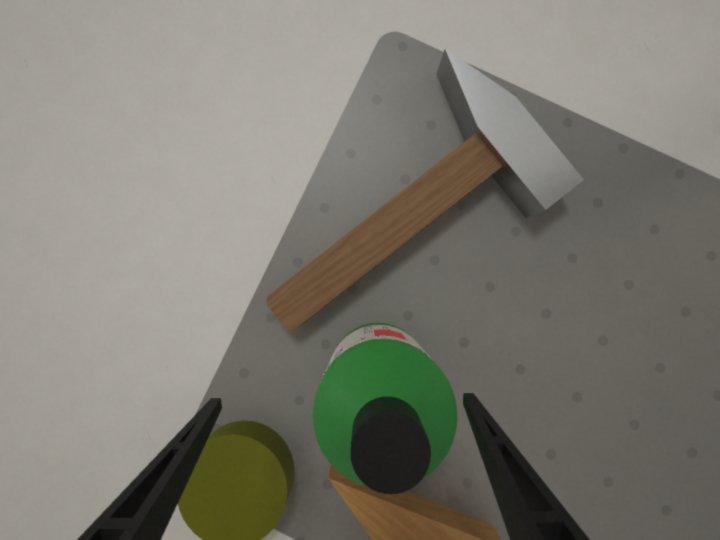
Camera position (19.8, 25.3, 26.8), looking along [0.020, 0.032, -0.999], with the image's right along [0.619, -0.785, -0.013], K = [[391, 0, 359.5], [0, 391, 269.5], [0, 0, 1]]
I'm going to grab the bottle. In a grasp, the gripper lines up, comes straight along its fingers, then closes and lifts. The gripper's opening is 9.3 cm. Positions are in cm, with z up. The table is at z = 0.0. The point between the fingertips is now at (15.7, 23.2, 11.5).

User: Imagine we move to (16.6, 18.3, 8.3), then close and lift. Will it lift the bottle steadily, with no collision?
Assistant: No.

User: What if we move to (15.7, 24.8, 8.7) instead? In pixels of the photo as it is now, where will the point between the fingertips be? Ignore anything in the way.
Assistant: (319, 361)

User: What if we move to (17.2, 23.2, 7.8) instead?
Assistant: (365, 353)
